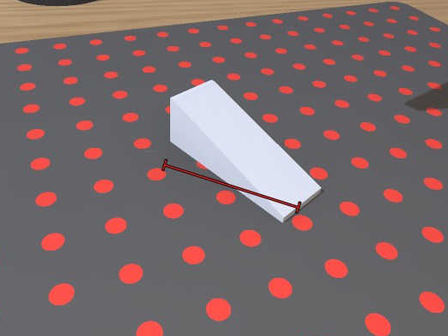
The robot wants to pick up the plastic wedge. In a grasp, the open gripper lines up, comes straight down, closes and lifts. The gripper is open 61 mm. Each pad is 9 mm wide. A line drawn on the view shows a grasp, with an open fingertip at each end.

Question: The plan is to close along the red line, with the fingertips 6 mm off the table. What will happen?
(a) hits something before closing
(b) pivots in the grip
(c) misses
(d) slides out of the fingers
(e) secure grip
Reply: d
